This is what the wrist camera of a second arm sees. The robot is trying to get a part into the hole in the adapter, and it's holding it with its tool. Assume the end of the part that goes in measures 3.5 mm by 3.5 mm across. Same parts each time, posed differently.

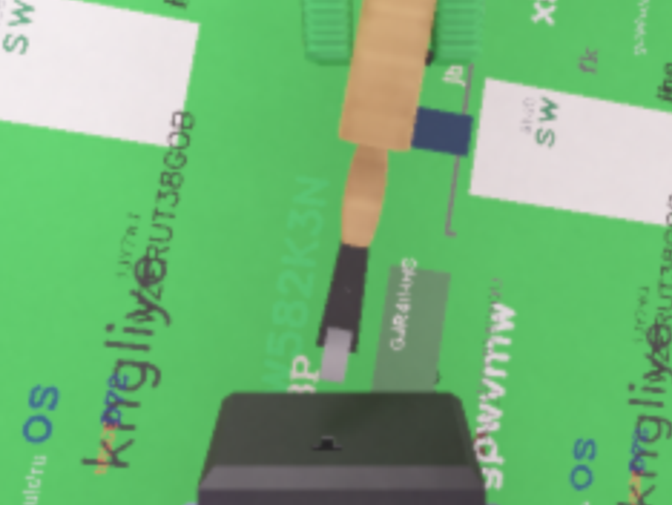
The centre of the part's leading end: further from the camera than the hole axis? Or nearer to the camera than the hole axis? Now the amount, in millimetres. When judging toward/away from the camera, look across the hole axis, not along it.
Further, 3 mm

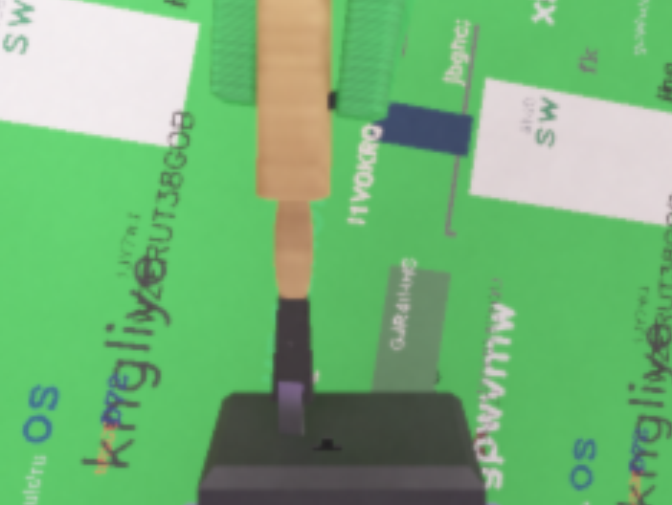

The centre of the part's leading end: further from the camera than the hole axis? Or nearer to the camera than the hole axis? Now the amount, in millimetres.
Further, 3 mm

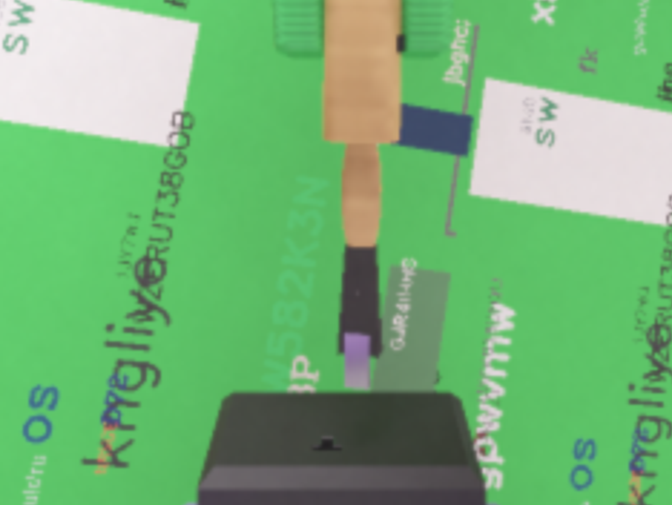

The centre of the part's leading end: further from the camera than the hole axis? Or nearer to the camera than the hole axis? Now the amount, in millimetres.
Nearer, 2 mm

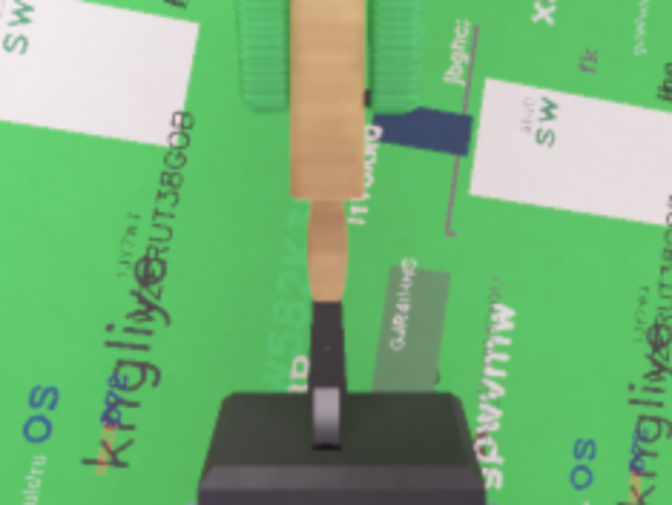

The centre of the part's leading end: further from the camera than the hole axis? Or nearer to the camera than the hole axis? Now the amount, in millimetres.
0 mm

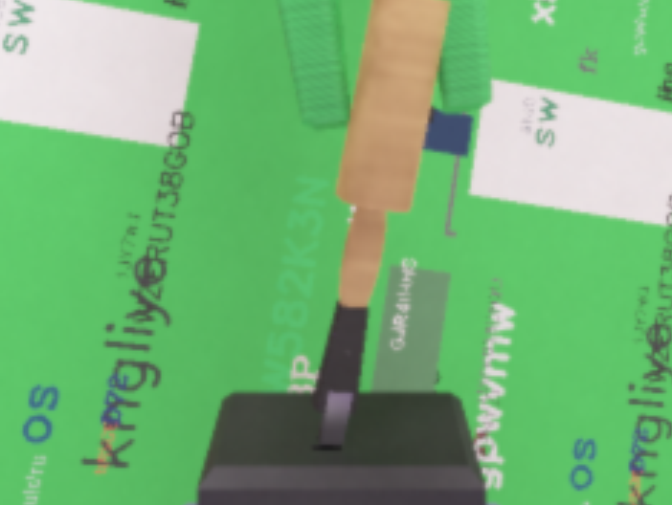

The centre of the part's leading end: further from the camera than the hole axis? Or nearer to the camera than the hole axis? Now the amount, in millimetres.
0 mm

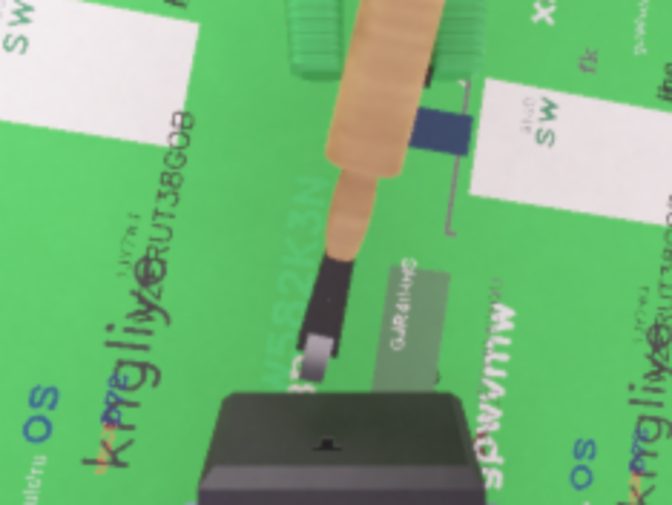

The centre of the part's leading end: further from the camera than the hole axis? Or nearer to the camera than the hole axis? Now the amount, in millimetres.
Further, 1 mm

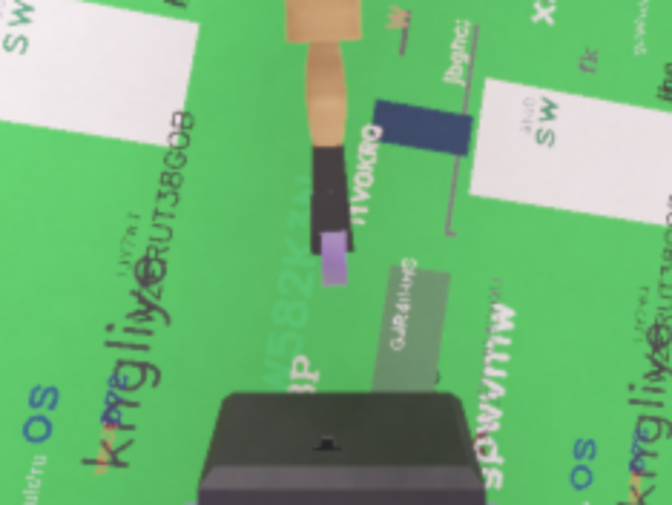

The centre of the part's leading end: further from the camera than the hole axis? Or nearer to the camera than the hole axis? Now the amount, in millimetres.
Nearer, 1 mm

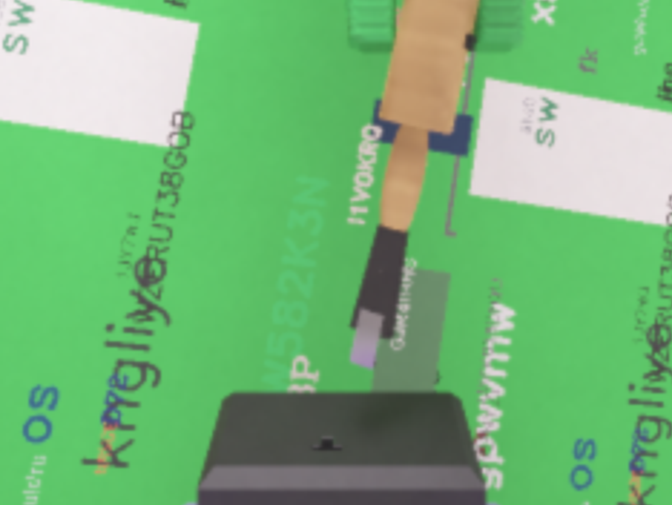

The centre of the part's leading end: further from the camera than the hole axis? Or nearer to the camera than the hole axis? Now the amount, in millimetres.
Further, 1 mm
